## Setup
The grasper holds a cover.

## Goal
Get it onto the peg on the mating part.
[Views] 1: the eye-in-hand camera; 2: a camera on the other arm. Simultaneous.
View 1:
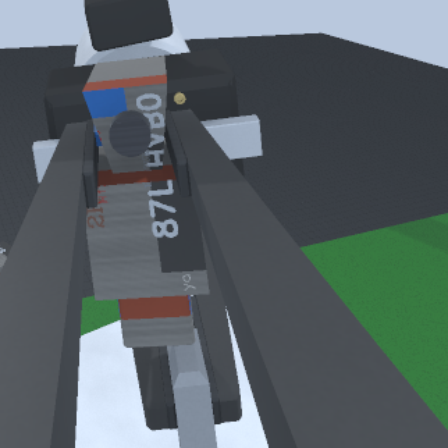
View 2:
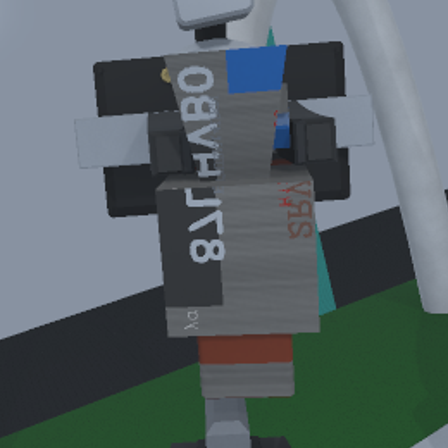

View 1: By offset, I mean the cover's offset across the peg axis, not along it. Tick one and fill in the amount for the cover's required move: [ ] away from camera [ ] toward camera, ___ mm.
Toward camera, 2 mm
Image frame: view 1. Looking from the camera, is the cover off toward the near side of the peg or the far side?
Far side
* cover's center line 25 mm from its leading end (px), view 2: (240, 238)
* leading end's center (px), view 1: (158, 309)
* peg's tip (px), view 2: (225, 406)
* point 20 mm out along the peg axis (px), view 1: (174, 268)
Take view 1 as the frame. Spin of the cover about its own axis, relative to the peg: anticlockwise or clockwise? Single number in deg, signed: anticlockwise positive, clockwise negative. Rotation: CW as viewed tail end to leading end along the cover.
-5
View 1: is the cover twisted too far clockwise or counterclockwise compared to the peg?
clockwise
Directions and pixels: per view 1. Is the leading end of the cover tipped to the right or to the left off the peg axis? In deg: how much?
0 degrees
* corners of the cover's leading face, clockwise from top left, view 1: (128, 280), (188, 276), (195, 345), (123, 349)
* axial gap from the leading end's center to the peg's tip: 8 mm
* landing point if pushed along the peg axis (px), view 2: (251, 410)
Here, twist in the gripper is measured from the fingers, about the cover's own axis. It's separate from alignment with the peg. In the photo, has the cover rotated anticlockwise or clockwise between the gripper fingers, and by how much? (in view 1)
It has rotated 5° clockwise between the fingers.
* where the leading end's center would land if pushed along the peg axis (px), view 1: (163, 343)
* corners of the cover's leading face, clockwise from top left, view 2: (211, 343), (288, 341), (295, 397), (201, 399)
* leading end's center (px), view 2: (248, 367)
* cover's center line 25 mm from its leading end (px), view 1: (145, 206)
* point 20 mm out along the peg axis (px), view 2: (218, 306)
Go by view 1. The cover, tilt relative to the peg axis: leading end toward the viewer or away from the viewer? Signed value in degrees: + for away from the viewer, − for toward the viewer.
-3
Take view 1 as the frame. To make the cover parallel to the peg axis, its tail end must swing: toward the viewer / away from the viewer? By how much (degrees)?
3 degrees toward
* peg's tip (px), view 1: (184, 349)
